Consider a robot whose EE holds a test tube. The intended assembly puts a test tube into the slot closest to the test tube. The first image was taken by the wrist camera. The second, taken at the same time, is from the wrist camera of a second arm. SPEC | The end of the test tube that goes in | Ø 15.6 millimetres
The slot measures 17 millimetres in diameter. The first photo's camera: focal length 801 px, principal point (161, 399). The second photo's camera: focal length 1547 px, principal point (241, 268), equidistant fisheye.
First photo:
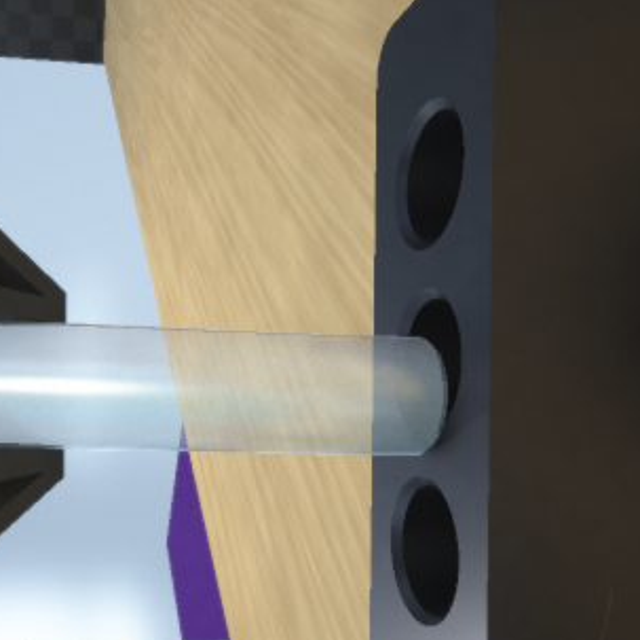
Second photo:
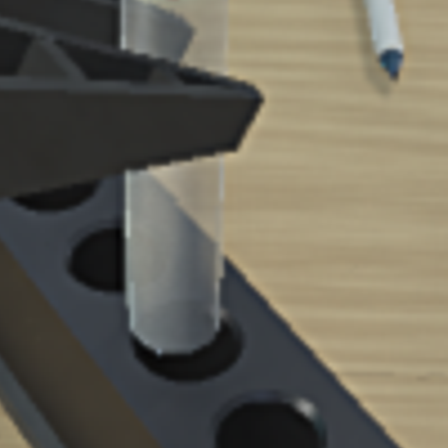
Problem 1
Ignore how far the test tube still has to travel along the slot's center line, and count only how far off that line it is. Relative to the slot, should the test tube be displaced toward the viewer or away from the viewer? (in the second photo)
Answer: Toward the viewer
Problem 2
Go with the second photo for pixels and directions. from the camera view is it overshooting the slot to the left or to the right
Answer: to the left
